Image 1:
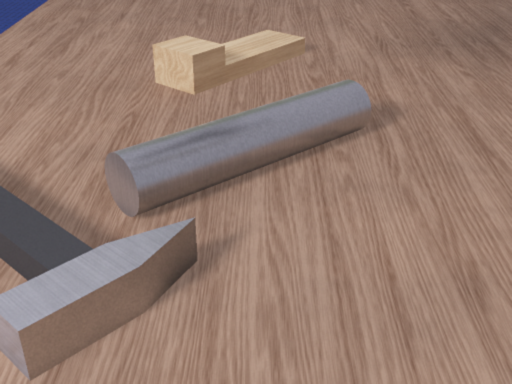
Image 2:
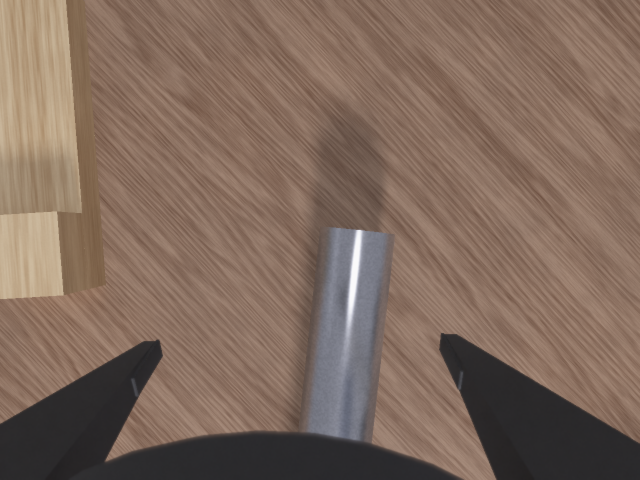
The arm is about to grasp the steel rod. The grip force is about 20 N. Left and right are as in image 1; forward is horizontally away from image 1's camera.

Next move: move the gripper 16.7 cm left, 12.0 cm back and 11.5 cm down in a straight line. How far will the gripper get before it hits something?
About 15.9 cm
